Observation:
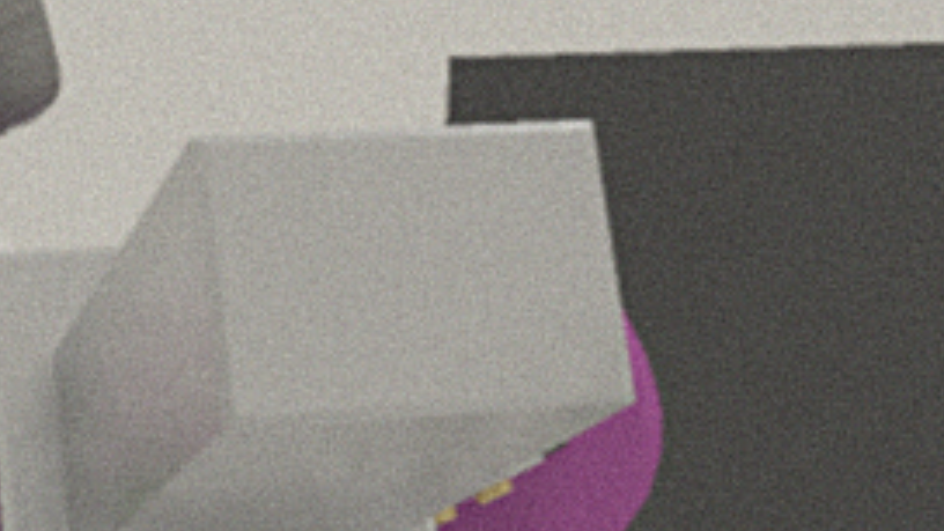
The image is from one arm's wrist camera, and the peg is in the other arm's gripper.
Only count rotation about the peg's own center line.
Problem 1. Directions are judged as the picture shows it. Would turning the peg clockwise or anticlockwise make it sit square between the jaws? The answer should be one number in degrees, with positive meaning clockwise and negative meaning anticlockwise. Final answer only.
-19
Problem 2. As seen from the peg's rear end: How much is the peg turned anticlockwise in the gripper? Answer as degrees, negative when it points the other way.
19
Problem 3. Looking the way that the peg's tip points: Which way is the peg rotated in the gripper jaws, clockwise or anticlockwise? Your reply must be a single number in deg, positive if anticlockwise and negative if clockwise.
19
